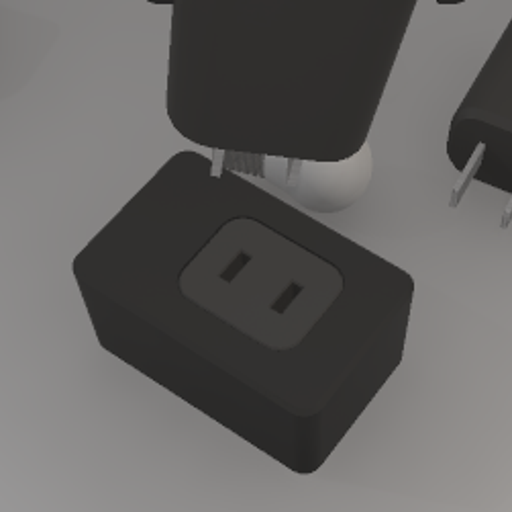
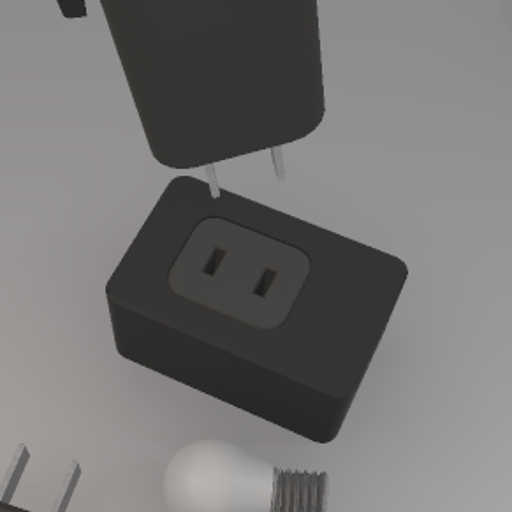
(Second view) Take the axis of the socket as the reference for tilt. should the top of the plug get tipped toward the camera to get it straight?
yes
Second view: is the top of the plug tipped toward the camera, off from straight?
no
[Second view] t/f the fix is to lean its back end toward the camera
true
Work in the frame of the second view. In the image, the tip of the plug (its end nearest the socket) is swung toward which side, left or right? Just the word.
right
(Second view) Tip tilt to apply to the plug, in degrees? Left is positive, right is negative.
+11°
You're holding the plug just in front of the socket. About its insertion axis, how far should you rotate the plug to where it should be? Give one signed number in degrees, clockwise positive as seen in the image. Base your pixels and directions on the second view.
+35°
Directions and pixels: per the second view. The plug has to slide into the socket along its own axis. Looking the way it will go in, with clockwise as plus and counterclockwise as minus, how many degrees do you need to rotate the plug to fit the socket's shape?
+35°
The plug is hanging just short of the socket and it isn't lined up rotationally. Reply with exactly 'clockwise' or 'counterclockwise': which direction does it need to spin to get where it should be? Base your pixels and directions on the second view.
clockwise
